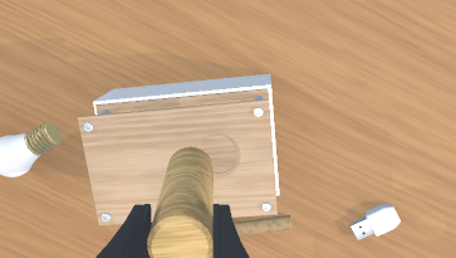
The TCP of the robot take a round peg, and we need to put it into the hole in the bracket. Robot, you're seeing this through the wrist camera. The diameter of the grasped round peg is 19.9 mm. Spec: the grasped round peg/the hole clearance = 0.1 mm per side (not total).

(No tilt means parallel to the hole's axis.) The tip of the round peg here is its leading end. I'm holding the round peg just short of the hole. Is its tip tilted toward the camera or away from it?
Away from the camera.

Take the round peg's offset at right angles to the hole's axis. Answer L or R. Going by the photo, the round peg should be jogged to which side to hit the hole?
R

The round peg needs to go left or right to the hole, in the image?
Right

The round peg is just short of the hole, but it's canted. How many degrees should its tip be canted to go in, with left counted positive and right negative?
-5.1°

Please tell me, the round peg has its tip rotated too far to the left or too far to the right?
Too far to the left.

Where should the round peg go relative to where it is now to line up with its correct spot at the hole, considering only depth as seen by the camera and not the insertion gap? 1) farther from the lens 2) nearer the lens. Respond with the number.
1
